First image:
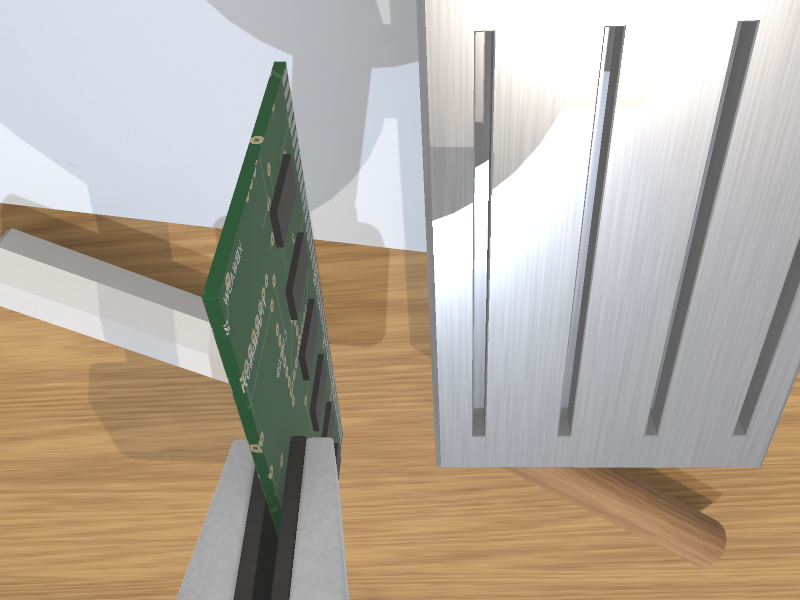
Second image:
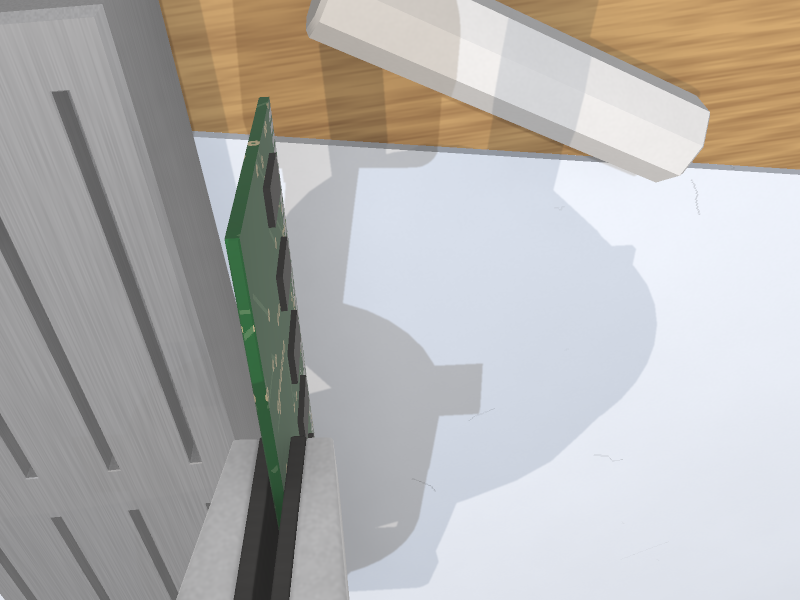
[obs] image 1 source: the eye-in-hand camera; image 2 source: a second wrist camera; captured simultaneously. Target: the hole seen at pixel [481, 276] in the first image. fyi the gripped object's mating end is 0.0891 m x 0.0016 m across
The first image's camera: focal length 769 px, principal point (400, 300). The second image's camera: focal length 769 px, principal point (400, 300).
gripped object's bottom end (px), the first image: (316, 290)
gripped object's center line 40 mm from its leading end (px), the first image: (283, 492)
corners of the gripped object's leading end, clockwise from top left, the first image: (276, 75), (288, 75), (342, 426), (334, 426)
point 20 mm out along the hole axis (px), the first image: (485, 352)
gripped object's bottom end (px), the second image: (296, 330)
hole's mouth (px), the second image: (141, 314)
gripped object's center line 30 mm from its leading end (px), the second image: (288, 446)
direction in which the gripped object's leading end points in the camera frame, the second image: [-0.07, -0.56, 0.83]
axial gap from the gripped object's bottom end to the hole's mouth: 6.0 mm
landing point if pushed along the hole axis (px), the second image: (297, 309)
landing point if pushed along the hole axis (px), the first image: (321, 269)
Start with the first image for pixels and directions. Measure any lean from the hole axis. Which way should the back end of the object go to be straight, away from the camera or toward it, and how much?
Toward the camera, 6.3 degrees.
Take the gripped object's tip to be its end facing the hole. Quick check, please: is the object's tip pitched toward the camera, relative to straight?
Yes
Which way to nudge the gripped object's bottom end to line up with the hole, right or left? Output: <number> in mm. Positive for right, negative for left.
29.3
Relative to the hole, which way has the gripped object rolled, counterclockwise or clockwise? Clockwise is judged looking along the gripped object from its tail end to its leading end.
clockwise
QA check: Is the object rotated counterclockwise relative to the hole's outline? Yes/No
No
